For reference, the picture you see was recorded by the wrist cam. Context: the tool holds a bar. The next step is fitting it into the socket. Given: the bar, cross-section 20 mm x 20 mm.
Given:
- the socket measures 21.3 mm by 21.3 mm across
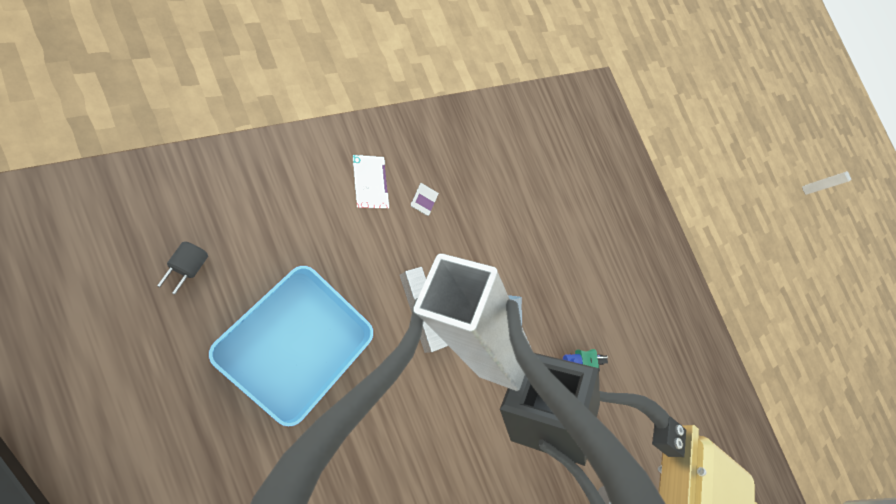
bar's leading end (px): (505, 362)
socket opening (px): (551, 388)
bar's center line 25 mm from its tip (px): (494, 347)
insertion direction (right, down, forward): [0.24, 0.70, 0.67]
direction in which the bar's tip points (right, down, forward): [0.27, 0.45, 0.85]
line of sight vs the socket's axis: 29 deg
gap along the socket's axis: 20.0 mm
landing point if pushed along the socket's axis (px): (511, 385)
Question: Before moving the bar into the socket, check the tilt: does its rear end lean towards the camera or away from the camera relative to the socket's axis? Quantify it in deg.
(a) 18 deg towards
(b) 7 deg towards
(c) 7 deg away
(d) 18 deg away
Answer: a
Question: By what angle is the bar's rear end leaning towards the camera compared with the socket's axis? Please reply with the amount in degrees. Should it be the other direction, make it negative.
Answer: 18
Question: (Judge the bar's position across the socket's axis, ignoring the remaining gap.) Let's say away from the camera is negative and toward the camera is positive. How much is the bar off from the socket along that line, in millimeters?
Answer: -5.7 mm
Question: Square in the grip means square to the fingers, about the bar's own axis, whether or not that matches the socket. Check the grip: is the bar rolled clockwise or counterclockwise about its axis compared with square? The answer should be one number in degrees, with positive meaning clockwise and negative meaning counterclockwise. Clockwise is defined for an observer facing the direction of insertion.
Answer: 20
